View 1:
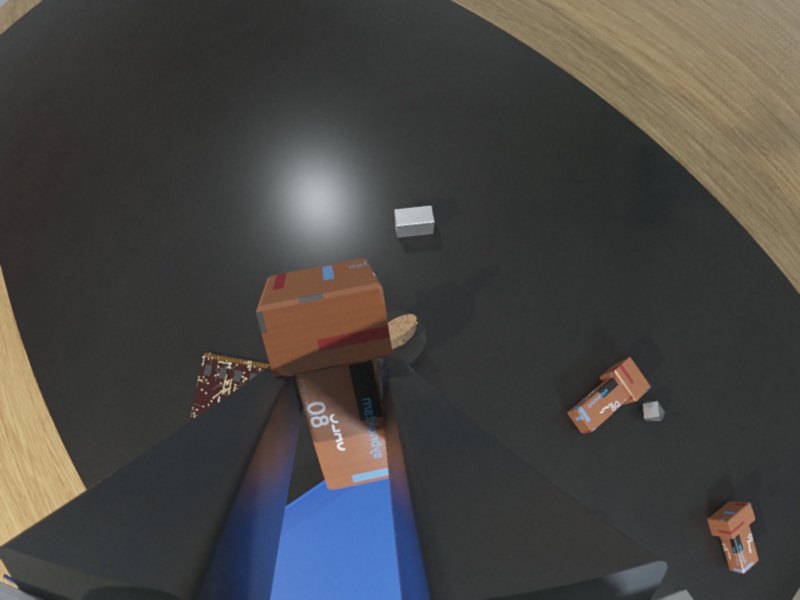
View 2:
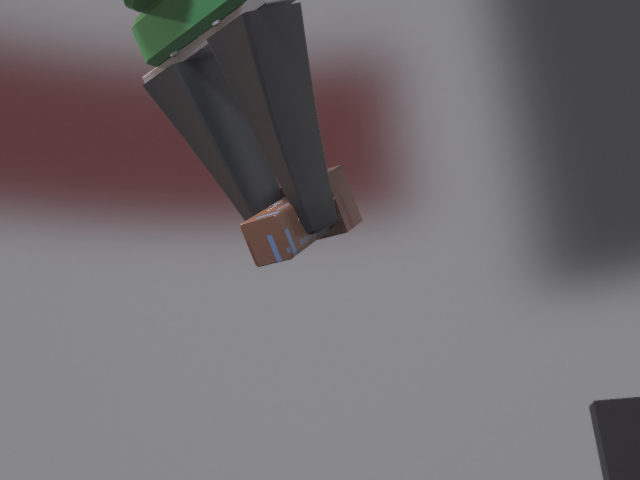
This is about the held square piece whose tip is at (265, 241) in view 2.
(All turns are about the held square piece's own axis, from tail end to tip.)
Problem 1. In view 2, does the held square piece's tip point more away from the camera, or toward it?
toward

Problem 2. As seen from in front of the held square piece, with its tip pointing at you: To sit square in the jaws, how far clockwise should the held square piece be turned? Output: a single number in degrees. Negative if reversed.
-6

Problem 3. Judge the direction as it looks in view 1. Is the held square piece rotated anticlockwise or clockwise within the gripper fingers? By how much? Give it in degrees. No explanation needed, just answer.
anticlockwise, 6 degrees

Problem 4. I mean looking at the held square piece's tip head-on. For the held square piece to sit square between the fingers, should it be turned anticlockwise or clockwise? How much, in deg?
anticlockwise, 6 degrees

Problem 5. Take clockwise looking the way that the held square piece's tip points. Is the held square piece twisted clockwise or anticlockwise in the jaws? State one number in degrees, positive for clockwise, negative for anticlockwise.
-6
